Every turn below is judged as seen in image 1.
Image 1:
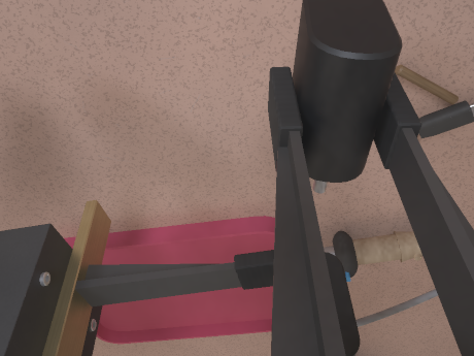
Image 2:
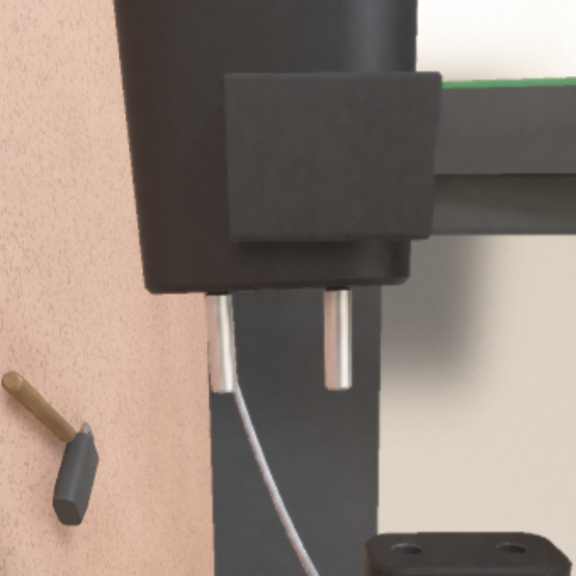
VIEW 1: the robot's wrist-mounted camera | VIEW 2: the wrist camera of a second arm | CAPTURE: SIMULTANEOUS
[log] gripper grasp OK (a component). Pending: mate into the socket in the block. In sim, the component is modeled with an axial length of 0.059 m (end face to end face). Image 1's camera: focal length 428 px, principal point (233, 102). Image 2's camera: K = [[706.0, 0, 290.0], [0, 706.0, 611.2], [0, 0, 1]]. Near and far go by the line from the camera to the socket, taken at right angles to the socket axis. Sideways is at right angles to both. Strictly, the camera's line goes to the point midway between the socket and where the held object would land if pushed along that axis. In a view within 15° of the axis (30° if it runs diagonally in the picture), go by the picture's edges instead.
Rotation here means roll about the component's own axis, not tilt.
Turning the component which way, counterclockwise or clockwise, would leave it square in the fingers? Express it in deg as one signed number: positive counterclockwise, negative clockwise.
5

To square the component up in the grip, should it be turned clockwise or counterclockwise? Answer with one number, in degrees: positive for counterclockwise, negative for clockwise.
5
